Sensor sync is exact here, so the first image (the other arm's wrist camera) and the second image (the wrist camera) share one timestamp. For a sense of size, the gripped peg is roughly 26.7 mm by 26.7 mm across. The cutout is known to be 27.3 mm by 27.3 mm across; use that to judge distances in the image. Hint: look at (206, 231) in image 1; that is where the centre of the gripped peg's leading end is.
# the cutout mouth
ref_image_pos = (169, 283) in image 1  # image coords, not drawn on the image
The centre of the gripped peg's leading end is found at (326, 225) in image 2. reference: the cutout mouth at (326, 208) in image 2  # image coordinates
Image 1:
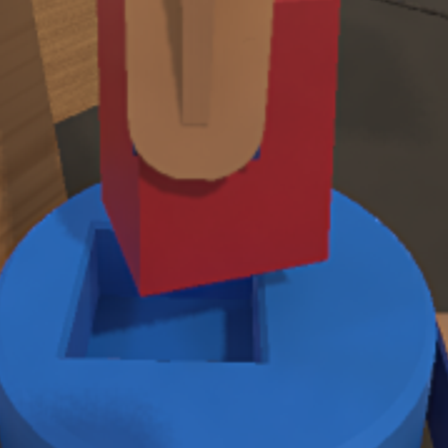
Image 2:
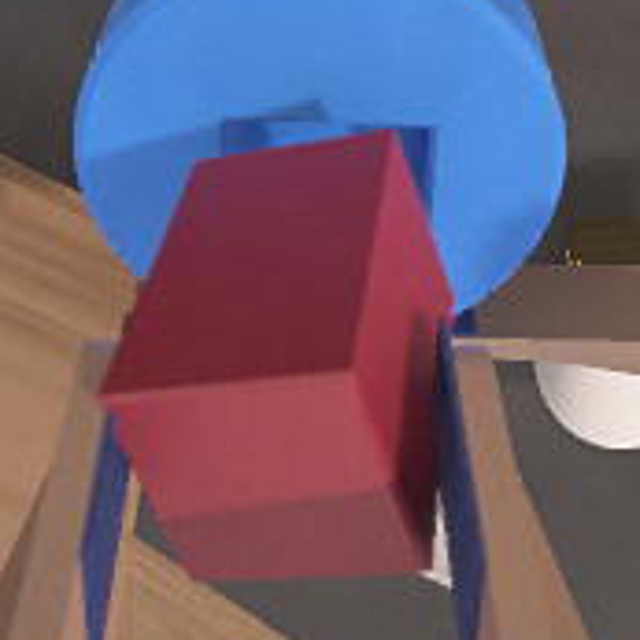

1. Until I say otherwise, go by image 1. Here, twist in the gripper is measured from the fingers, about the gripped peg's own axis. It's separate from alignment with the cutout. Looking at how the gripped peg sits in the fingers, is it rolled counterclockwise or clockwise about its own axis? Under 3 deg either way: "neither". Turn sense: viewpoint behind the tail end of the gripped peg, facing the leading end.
Counterclockwise

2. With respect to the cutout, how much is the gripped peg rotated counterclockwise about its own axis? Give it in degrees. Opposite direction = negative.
20

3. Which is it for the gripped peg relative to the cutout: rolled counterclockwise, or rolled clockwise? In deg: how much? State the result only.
Counterclockwise, 20 deg

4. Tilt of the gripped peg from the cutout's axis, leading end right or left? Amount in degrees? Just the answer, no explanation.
0 deg

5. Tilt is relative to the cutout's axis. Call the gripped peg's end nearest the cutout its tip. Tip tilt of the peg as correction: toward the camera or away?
As correction, the tip should be tilted 8° away from the camera.
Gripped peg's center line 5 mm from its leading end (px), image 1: (207, 200)
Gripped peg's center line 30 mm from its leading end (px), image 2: (280, 417)
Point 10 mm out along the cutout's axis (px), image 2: (324, 259)
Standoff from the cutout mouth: 9.9 mm
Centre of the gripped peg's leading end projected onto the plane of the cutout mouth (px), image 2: (327, 176)
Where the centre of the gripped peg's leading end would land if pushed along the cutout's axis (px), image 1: (205, 284)

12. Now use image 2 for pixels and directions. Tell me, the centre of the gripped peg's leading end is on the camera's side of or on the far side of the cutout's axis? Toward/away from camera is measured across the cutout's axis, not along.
Camera's side

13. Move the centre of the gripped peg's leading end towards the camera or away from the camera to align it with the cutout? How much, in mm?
Away, 5.6 mm
